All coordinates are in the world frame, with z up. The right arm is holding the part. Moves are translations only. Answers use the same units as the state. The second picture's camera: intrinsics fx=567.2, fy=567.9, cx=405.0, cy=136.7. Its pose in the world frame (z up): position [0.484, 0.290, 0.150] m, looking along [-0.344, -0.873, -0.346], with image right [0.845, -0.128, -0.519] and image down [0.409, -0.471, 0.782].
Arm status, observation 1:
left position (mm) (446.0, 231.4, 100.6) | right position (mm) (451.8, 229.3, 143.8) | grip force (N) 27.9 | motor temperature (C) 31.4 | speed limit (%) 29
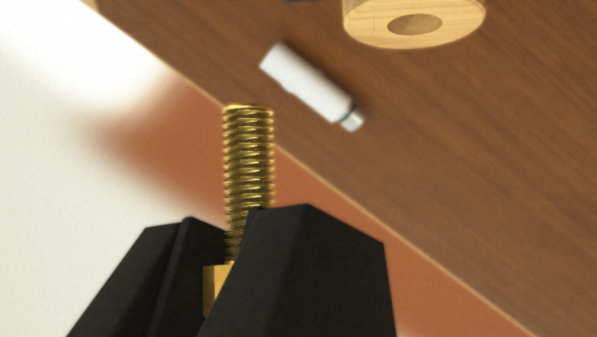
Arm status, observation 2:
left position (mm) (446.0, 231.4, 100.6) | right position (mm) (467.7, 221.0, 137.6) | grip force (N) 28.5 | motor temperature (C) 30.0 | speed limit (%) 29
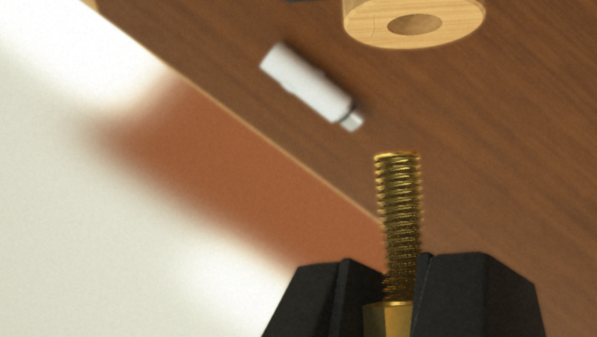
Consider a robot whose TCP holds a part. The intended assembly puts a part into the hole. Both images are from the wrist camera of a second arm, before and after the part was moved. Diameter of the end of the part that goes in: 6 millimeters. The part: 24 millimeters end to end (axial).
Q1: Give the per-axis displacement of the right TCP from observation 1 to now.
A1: (15.9, -8.3, -6.2)

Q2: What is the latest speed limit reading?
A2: 29%

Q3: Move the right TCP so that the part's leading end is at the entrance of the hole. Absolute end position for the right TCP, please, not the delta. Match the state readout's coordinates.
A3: (462.7, 227.9, 123.3)

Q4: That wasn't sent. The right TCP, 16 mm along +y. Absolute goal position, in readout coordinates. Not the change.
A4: (467.7, 237.0, 137.6)
